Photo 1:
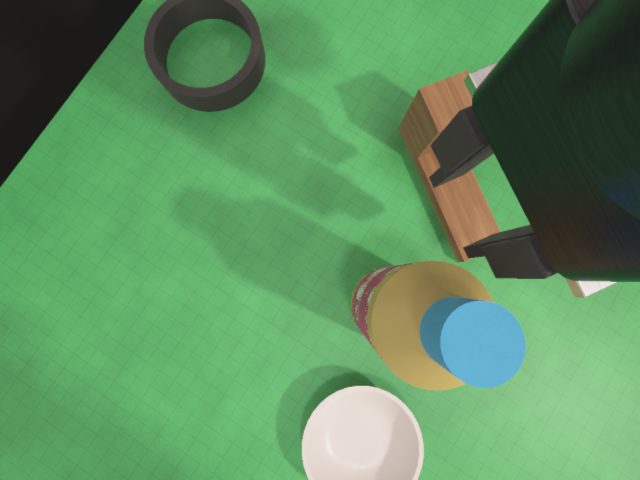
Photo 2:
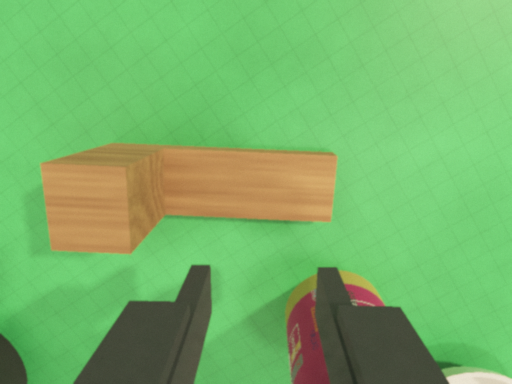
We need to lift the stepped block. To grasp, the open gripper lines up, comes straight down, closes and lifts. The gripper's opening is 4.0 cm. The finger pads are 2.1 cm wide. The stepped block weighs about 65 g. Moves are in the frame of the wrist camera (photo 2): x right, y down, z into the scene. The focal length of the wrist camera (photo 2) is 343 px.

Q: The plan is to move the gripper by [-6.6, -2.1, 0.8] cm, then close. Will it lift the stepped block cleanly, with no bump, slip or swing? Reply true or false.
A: true

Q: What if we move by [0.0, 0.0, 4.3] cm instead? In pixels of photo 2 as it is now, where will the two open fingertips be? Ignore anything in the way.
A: [222, 263] and [300, 265]

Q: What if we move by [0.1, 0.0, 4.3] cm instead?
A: [225, 263] and [303, 264]
